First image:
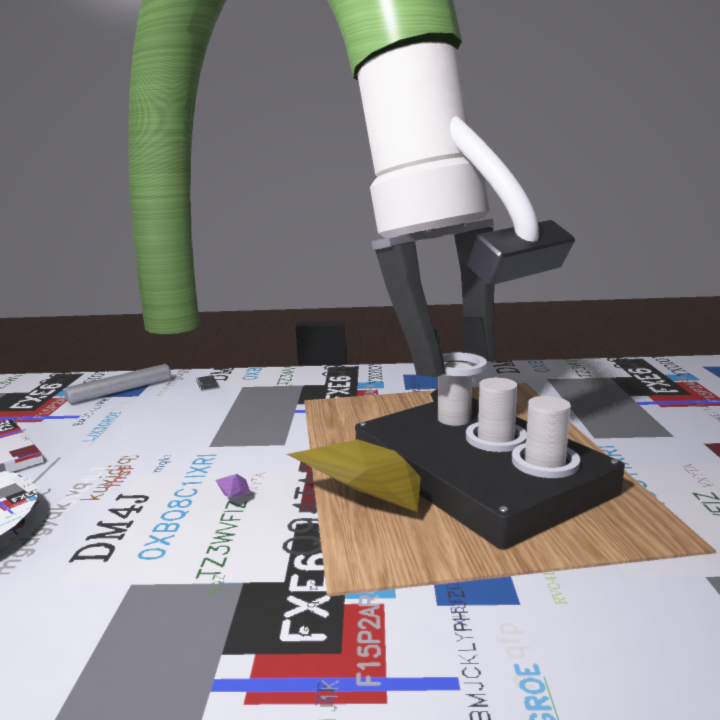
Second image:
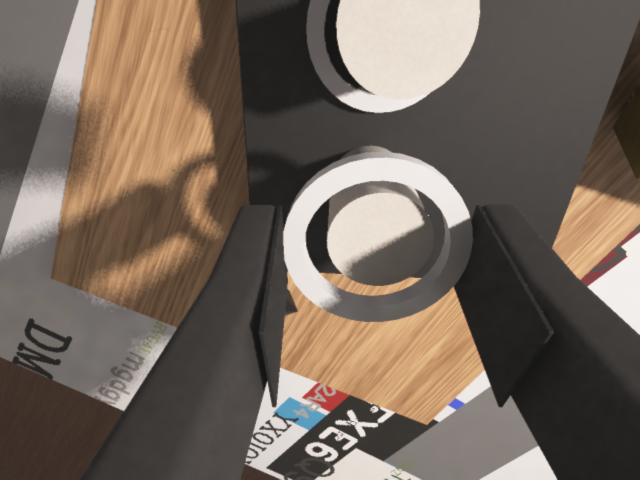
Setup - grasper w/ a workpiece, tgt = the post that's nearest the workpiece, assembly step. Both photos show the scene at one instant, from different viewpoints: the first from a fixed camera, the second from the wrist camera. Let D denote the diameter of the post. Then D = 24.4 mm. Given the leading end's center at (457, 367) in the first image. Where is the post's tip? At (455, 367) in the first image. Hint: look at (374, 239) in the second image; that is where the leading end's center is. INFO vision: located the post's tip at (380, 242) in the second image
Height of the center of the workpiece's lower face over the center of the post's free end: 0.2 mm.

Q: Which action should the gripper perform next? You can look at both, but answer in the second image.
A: It's lined up and straight, so slide it straight on.
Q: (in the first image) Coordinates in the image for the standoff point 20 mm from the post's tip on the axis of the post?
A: (455, 340)
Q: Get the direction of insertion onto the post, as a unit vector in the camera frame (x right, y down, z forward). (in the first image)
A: [0.04, 0.95, 0.32]
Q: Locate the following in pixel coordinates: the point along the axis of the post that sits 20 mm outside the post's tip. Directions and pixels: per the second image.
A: (390, 295)
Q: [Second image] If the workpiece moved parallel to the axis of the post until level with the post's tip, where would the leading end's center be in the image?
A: (374, 239)
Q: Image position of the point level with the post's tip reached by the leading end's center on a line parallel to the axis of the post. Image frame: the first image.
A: (457, 367)
